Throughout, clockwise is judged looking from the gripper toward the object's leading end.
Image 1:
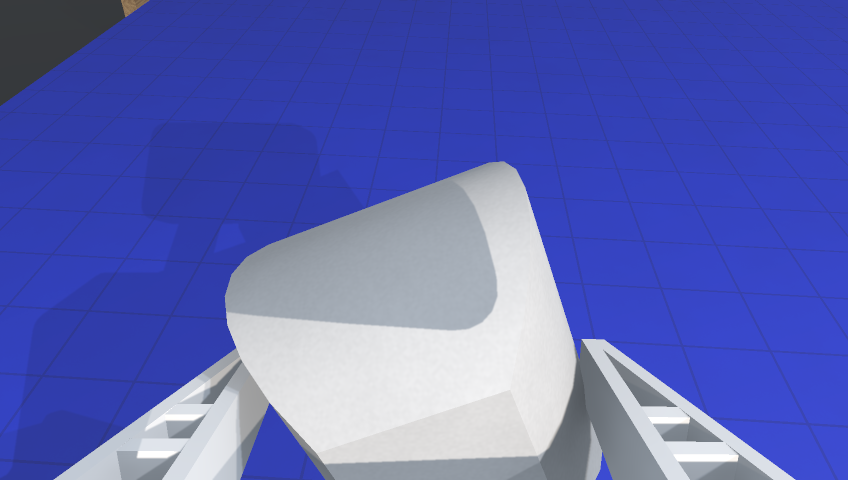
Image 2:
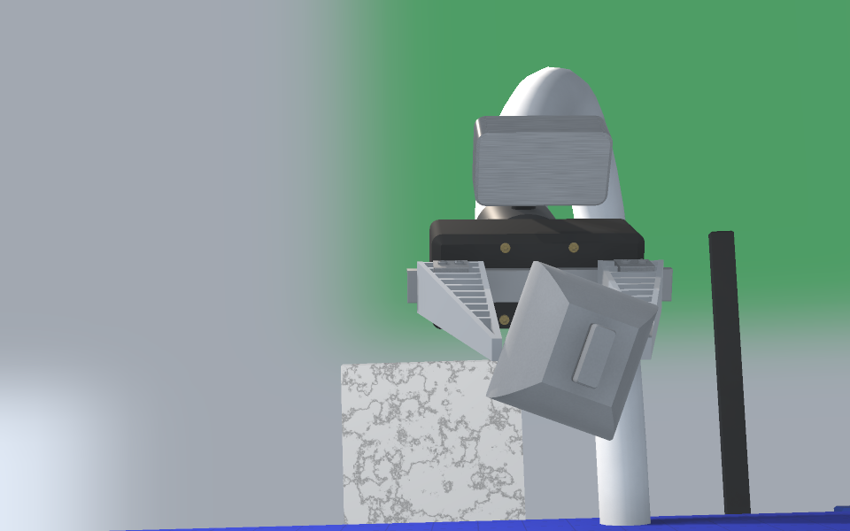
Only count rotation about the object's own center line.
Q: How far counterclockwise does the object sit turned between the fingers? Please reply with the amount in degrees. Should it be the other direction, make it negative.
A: 20
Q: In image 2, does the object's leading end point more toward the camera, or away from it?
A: toward
